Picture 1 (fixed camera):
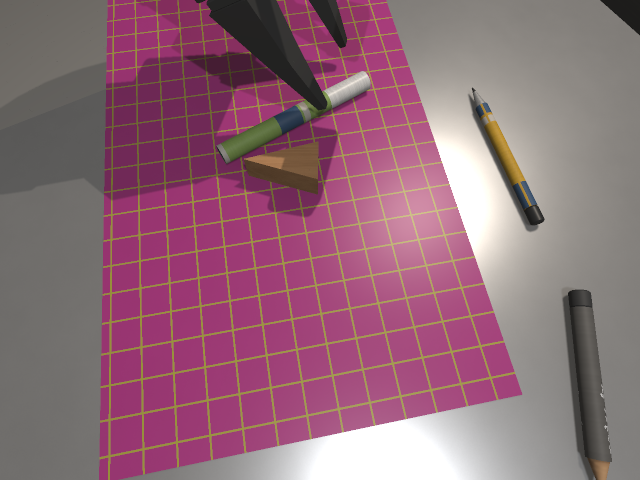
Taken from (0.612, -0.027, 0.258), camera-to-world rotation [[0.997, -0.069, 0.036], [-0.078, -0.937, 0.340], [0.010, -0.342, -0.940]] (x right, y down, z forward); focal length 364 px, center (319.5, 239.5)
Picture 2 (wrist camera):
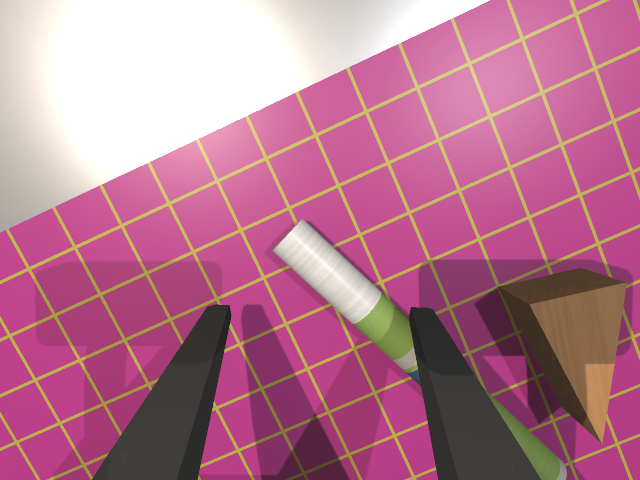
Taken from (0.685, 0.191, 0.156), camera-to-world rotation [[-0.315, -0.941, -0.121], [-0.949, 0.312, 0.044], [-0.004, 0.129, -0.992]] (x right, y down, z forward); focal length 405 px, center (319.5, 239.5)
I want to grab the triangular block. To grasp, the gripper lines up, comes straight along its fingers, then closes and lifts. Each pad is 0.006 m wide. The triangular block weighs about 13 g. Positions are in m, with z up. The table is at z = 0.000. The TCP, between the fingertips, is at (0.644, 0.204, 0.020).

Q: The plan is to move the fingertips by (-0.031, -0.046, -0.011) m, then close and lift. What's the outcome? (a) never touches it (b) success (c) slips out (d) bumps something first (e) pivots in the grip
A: d

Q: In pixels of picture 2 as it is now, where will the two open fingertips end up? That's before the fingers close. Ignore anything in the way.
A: (380, 339) and (545, 341)

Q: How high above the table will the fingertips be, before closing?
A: 0.009 m
